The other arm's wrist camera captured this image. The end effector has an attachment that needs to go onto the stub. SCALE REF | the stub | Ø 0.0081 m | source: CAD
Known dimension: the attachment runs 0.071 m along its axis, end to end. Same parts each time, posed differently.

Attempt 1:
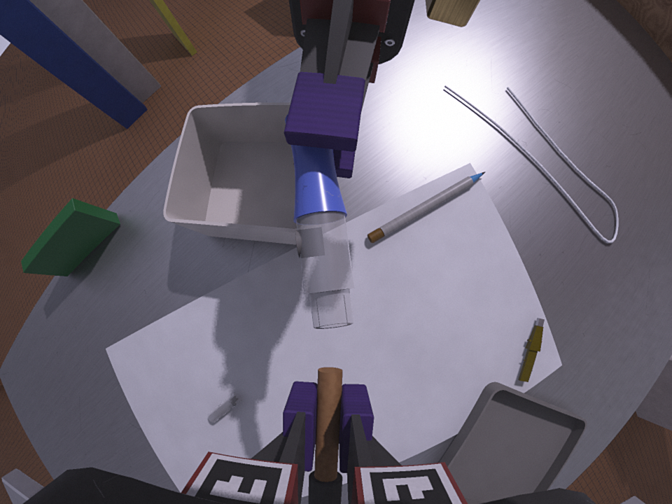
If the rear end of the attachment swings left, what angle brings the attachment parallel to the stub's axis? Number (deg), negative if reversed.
-10
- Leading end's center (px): (333, 325)
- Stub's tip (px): (330, 370)
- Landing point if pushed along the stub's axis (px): (331, 373)
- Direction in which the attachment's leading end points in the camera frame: [0.12, 0.98, -0.13]

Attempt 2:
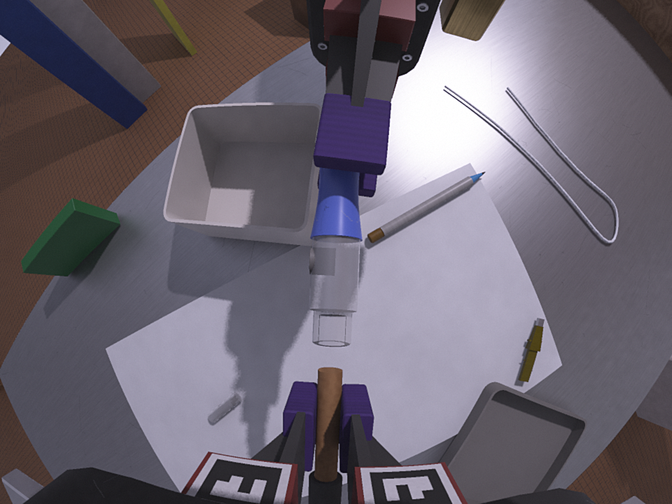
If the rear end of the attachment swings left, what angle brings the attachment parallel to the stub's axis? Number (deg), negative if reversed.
0
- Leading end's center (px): (331, 343)
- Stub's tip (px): (330, 370)
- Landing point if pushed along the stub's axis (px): (330, 370)
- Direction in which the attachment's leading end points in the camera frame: [-0.05, 0.99, -0.11]

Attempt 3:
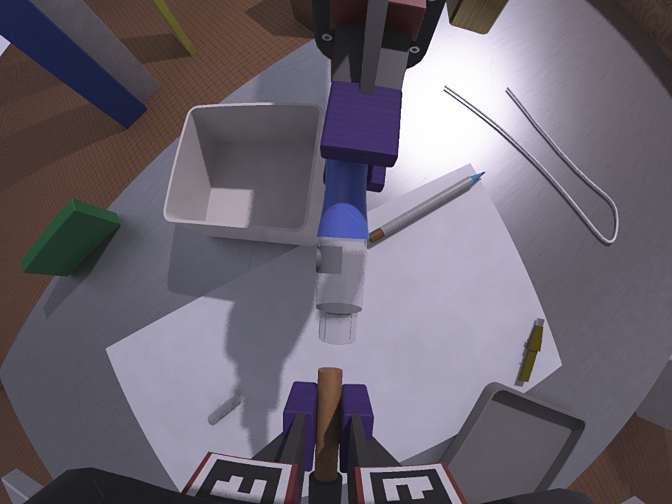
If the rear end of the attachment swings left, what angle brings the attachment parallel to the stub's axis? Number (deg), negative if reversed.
+1
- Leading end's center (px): (337, 338)
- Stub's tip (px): (330, 370)
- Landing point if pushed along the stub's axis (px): (335, 366)
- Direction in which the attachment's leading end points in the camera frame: [-0.06, 1.00, 0.06]

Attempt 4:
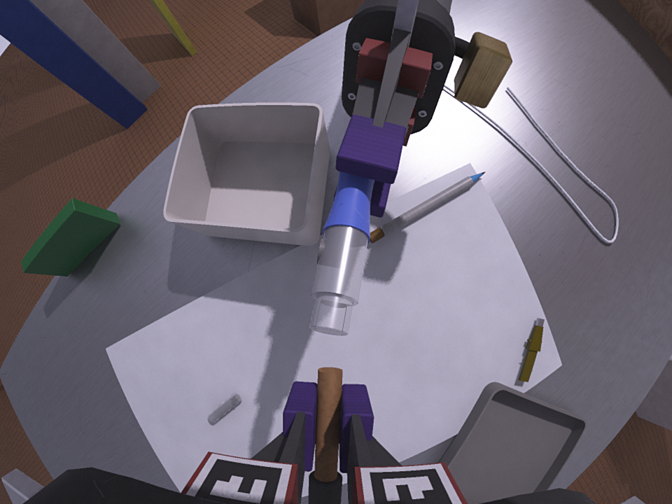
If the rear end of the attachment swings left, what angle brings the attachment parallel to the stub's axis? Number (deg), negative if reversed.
+8
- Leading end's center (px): (328, 331)
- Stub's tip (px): (330, 370)
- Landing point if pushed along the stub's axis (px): (326, 371)
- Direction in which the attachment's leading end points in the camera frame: [-0.17, 0.90, -0.39]

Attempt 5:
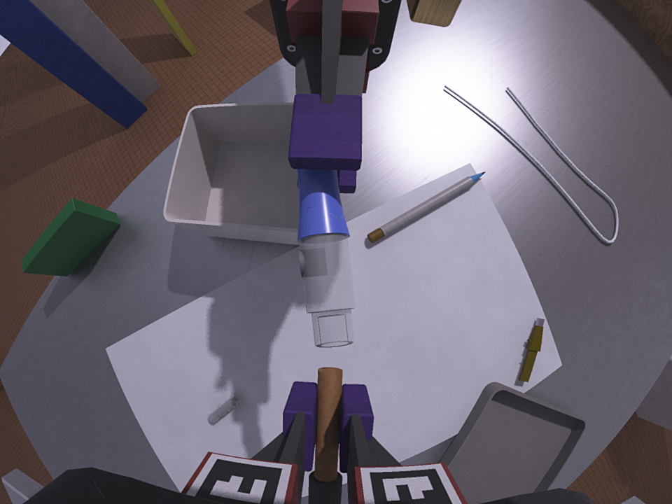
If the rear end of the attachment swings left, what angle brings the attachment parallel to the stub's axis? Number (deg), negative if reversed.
-9
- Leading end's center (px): (334, 344)
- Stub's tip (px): (330, 370)
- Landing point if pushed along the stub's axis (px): (333, 372)
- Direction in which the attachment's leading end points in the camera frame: [0.11, 0.98, -0.14]

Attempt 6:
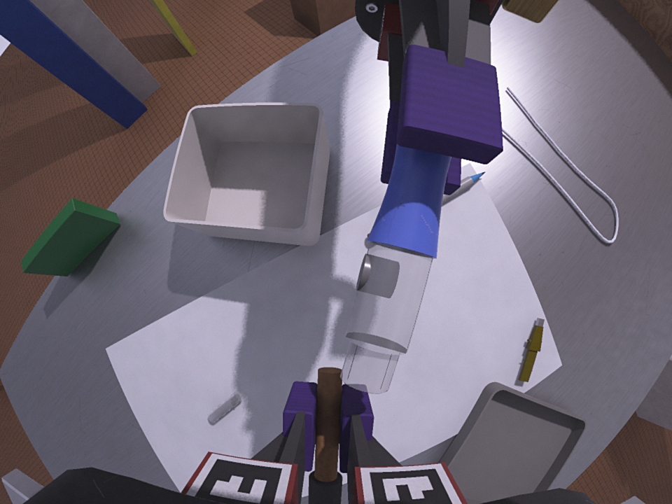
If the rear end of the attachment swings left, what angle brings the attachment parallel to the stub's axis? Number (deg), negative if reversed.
+12
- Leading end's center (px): (364, 382)
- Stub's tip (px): (330, 370)
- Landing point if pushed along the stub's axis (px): (363, 396)
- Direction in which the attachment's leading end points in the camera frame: [-0.25, 0.97, 0.00]
